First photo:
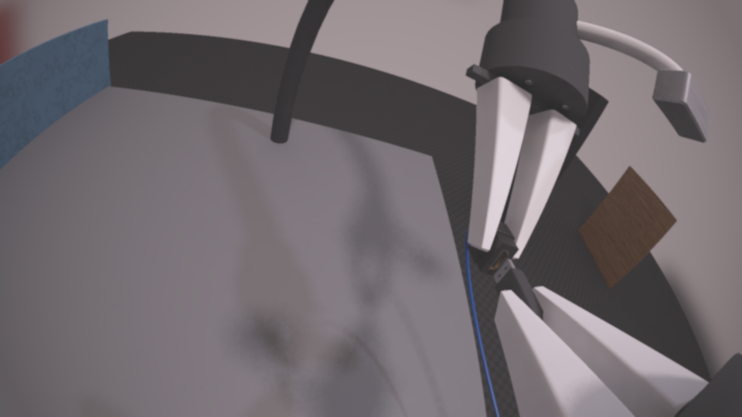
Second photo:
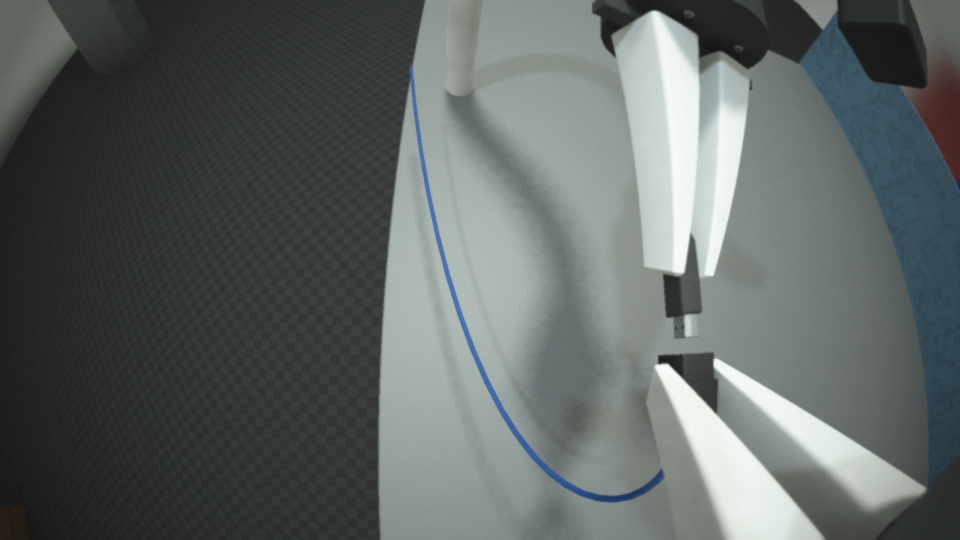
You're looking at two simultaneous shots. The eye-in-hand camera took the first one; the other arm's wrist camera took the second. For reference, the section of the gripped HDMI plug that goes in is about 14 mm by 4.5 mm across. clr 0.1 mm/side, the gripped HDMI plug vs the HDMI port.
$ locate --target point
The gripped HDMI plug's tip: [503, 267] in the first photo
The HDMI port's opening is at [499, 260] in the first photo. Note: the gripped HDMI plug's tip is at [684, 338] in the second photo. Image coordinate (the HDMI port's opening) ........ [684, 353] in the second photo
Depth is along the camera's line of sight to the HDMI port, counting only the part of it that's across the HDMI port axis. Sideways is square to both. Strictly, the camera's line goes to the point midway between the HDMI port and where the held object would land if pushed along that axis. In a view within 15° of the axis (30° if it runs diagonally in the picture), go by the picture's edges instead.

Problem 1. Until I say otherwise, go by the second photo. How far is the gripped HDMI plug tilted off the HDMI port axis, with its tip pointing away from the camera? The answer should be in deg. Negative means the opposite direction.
0
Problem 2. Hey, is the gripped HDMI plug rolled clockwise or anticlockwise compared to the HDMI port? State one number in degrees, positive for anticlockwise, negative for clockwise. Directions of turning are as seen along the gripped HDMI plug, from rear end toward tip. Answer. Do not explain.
0
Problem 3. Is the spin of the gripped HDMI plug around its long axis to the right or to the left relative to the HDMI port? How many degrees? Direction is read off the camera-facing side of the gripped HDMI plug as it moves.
0°
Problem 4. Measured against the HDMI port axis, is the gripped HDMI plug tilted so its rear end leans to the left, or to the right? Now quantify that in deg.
0°
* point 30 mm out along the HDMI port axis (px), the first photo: [517, 298]
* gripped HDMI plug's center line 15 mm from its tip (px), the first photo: [512, 286]
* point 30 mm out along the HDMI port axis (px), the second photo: [681, 279]
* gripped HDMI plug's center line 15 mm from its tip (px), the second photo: [682, 300]
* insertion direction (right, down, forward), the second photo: [-0.02, 0.98, -0.21]
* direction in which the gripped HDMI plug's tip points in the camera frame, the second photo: [-0.01, 0.98, -0.22]
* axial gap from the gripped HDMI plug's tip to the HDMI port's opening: 6.3 mm
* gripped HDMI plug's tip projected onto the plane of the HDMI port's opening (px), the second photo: [684, 353]
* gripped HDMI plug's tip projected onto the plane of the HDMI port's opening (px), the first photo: [499, 260]
